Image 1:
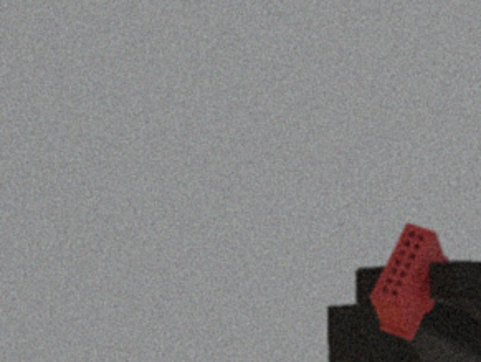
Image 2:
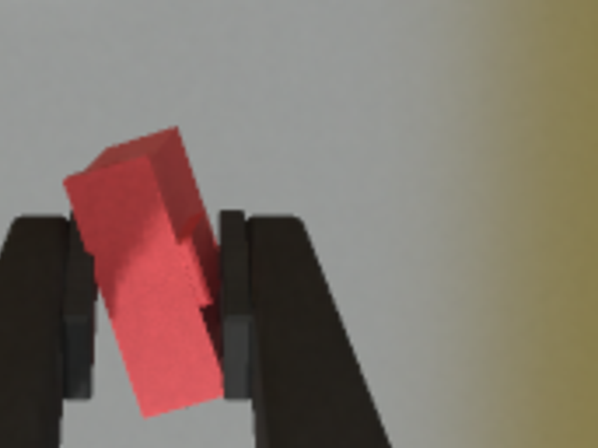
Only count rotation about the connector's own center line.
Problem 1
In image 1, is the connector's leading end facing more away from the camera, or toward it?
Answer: Toward
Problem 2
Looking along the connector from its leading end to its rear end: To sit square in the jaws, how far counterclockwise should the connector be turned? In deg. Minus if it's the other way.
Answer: 19.1
